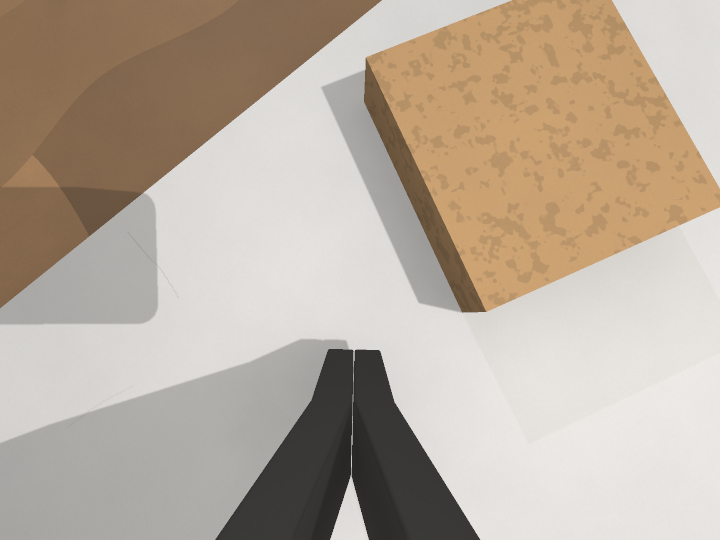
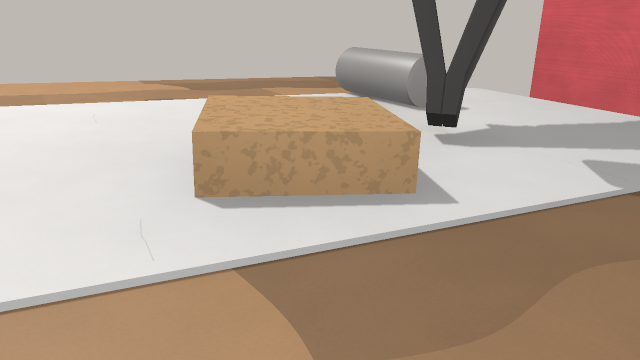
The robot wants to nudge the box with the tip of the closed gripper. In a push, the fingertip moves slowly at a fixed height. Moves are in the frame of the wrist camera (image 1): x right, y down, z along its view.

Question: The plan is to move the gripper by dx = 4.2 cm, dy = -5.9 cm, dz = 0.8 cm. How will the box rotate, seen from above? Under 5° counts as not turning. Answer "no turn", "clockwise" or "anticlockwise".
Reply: no turn

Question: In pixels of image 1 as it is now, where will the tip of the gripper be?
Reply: (489, 189)

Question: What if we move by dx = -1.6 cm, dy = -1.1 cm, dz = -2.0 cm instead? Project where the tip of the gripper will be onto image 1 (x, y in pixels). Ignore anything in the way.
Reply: (282, 366)
